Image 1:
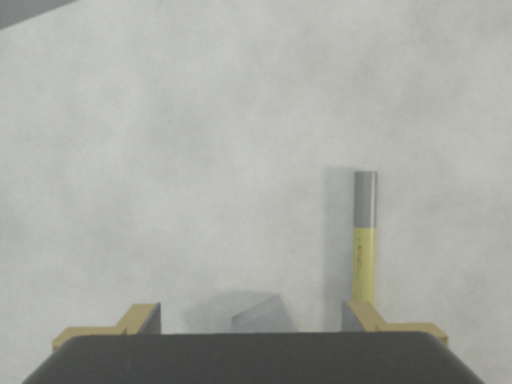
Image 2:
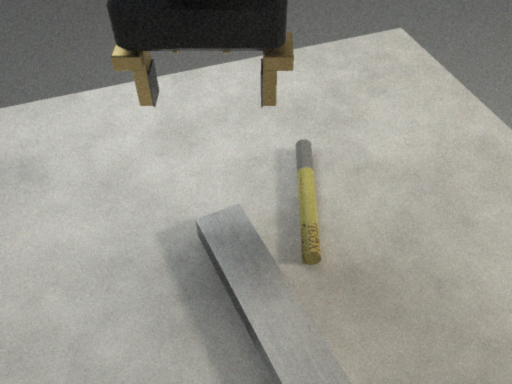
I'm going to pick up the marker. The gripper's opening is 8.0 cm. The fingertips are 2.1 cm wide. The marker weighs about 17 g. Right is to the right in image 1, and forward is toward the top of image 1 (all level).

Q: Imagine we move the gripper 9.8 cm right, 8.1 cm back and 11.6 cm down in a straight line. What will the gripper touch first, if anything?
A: The solid steel bar
